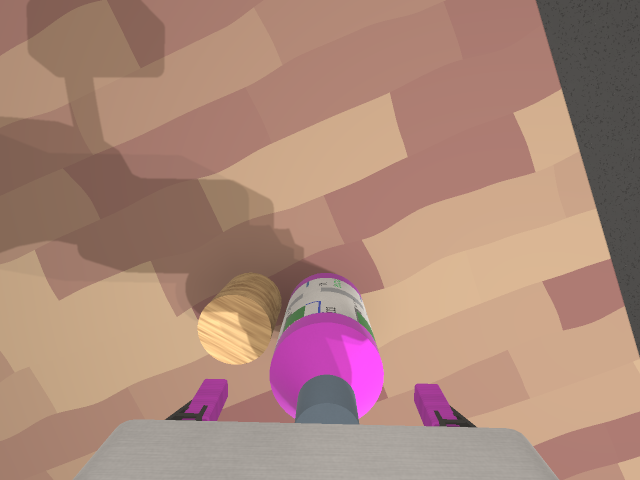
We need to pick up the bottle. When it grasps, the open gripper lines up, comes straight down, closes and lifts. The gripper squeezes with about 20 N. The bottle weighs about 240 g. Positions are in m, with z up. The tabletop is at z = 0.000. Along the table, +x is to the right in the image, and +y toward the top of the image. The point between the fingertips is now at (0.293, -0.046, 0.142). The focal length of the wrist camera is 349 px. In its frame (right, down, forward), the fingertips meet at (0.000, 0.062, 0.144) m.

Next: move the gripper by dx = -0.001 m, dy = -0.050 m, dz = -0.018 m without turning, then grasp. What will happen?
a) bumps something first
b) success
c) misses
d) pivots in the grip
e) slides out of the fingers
c

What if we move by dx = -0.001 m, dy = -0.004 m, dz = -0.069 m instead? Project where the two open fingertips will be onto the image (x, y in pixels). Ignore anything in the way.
(257, 328) and (383, 331)

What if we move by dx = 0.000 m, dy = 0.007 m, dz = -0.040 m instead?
(249, 332) and (396, 335)

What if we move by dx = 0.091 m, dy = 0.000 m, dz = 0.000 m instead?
(448, 389) and (637, 394)

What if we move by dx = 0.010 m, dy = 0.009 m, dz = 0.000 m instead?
(252, 368) and (440, 372)

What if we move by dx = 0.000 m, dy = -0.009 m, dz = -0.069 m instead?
(259, 335) and (384, 337)

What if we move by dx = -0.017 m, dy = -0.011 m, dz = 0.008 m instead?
(180, 425) and (374, 430)

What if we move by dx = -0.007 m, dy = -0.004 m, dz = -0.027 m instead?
(230, 362) and (385, 365)
